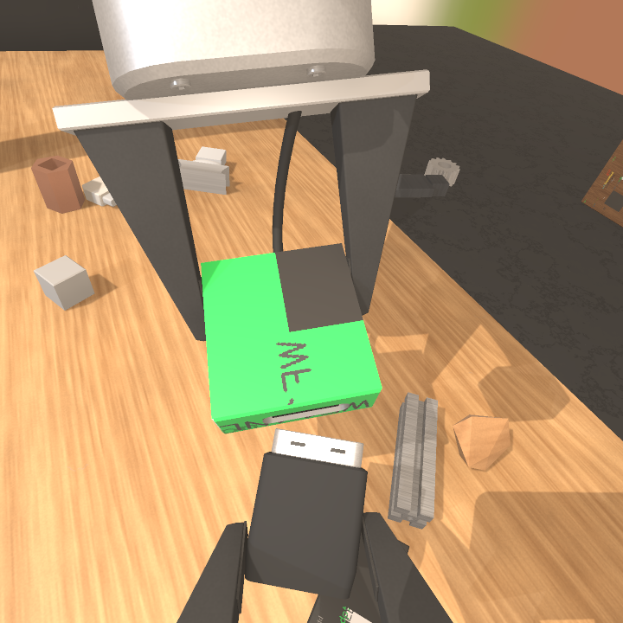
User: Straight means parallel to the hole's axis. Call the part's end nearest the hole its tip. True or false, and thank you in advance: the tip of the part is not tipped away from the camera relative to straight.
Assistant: True

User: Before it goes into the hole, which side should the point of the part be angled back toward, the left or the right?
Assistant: It should be angled back toward the left.

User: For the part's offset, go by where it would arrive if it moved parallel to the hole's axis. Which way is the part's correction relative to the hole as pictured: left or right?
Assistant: Left

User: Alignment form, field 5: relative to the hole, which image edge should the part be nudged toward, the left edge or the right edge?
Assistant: Left edge

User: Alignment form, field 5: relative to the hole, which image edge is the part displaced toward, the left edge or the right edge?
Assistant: Right edge
